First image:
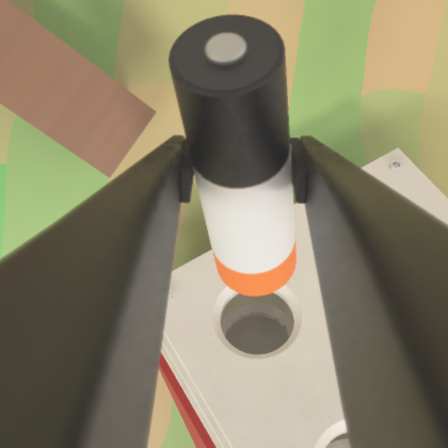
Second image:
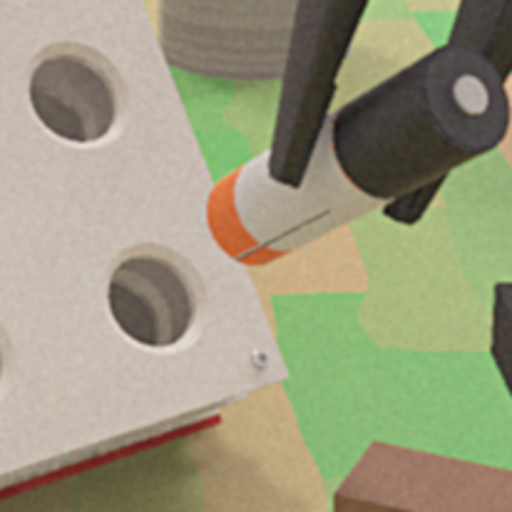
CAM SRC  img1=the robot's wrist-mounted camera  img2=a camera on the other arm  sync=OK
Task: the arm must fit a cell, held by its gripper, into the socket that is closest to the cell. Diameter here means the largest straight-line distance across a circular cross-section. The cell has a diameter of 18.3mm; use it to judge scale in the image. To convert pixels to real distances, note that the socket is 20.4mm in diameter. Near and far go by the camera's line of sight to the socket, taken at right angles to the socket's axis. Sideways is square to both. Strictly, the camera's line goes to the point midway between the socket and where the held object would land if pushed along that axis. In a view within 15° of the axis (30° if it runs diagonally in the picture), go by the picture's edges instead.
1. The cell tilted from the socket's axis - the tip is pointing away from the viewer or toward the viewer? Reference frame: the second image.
Toward
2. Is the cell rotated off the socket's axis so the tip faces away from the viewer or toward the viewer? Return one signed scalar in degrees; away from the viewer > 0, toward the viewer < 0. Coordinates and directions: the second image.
-2
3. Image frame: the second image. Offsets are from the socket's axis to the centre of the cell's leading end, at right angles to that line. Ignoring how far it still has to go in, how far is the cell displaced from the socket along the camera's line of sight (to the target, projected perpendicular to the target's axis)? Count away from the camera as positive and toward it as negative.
+3.0 mm
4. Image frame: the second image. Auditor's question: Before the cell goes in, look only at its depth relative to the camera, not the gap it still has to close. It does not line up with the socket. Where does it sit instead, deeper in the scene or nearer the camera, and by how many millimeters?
Deeper in the scene, 3.0 mm
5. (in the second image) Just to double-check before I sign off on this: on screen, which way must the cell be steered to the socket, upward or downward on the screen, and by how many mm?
Downward, 2.5 mm
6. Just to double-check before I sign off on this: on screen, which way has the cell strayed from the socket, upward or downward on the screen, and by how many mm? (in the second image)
Upward, 2.5 mm
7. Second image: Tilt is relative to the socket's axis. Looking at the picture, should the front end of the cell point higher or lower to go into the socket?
lower
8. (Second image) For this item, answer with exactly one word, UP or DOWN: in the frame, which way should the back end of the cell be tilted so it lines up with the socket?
UP
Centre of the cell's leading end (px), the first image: (256, 260)
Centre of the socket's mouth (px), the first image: (257, 315)
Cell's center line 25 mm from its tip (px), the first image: (247, 197)
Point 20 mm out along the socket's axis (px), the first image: (256, 281)
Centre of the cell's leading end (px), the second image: (246, 220)
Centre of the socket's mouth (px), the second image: (156, 298)
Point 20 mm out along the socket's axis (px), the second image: (199, 268)
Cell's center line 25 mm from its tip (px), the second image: (321, 178)
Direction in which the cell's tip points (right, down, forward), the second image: [-0.51, 0.24, 0.83]
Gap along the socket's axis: 38.2 mm
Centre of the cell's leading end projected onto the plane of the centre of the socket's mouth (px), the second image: (159, 281)
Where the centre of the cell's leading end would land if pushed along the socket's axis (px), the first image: (256, 329)
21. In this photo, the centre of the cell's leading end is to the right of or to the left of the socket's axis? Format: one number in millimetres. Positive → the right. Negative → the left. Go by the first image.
-0.1
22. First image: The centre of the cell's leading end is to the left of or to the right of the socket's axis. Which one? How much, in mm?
0.1 mm left
